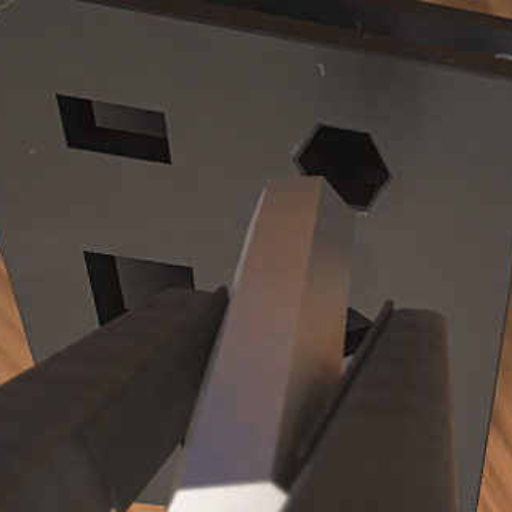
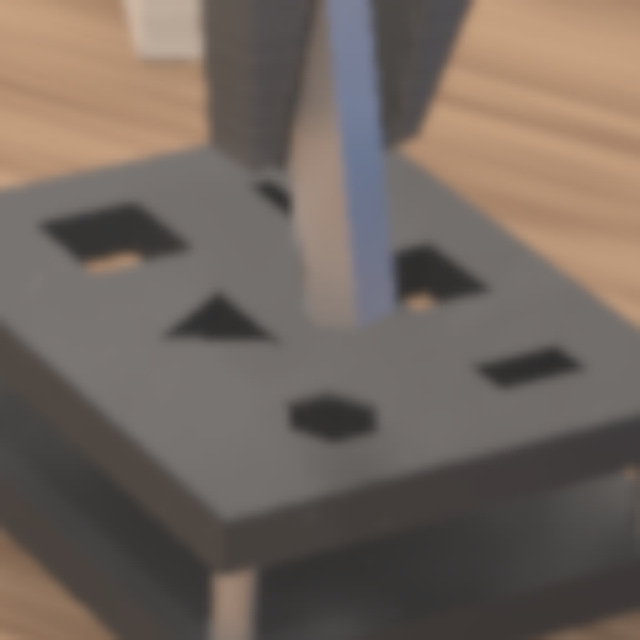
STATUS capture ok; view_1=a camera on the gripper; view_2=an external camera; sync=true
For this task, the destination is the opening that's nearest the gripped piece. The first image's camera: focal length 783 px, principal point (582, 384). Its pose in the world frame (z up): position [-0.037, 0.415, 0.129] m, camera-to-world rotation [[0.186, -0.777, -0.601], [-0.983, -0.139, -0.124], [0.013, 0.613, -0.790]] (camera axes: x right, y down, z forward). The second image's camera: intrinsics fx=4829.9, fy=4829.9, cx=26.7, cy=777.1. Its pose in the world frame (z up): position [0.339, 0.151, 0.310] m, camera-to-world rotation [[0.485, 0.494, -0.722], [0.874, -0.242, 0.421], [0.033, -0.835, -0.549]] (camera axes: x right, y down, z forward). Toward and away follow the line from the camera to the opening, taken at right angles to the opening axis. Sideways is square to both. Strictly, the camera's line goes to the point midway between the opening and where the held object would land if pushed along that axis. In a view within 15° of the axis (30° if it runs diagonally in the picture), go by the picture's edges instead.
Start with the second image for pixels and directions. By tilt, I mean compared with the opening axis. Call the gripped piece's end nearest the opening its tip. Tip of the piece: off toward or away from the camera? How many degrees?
Away, 5°
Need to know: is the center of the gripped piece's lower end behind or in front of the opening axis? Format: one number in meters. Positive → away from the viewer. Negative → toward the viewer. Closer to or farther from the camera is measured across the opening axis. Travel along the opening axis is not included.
+0.0006
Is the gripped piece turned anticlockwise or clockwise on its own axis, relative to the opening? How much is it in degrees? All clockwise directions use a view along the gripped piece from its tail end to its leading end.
8° anticlockwise
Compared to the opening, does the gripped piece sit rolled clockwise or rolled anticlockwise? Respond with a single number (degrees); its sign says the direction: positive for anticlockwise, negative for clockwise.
+8
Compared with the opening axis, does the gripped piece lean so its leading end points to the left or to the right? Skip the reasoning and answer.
Right
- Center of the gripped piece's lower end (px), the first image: (304, 217)
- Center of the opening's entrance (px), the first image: (343, 169)
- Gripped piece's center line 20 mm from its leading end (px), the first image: (284, 316)
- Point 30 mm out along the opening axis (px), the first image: (276, 285)
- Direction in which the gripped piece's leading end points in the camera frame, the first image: [-0.17, -0.64, 0.75]
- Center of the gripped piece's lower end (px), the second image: (348, 304)
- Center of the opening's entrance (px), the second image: (331, 416)
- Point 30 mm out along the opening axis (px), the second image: (349, 191)
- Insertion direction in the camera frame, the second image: [-0.03, 0.83, 0.55]
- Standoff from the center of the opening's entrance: 0.0150 m
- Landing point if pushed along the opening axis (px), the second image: (340, 415)
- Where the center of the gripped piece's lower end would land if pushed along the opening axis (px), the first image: (334, 166)
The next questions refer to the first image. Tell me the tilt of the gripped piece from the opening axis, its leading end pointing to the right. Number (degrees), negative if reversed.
-9
